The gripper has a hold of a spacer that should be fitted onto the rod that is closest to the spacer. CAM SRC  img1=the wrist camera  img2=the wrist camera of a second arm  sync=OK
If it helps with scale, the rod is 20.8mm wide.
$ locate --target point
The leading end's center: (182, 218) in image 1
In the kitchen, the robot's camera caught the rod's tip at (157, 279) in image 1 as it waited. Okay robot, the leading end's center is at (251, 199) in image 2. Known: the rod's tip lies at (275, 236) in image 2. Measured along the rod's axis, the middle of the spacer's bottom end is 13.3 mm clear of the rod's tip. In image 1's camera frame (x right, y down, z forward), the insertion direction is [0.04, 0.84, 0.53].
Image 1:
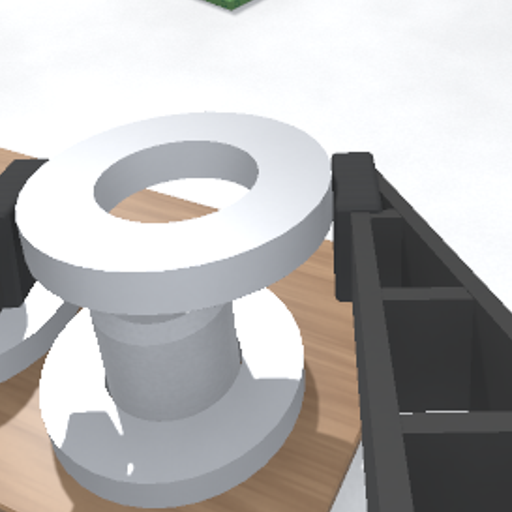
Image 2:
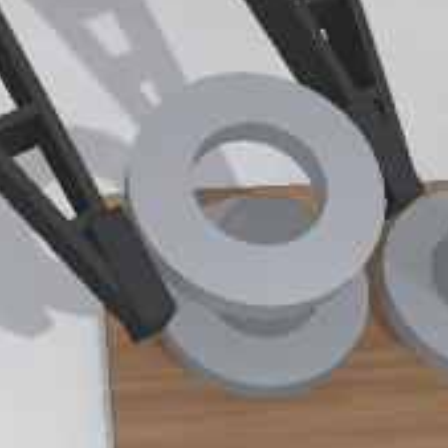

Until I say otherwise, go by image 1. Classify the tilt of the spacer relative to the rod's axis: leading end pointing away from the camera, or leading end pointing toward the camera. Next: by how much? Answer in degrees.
toward, 9 deg

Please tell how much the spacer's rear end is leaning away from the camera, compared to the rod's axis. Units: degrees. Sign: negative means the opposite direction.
9

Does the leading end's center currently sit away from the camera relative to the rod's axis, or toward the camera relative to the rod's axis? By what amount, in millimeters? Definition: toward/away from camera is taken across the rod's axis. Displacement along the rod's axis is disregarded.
toward, 3.2 mm

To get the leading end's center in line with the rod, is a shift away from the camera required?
yes
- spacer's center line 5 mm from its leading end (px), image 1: (178, 186)
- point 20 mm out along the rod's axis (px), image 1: (137, 171)
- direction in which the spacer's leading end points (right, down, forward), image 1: [0.06, 0.92, 0.40]
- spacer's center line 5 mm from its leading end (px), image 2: (258, 185)
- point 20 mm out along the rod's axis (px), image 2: (291, 171)
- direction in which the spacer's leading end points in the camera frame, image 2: [-0.10, 0.24, 0.97]
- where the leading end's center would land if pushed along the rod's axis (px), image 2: (243, 241)
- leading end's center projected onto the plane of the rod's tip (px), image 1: (193, 287)

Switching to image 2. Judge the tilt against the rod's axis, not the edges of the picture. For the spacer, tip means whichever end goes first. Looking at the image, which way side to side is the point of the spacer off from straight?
Left

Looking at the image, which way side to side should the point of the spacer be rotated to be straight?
Right
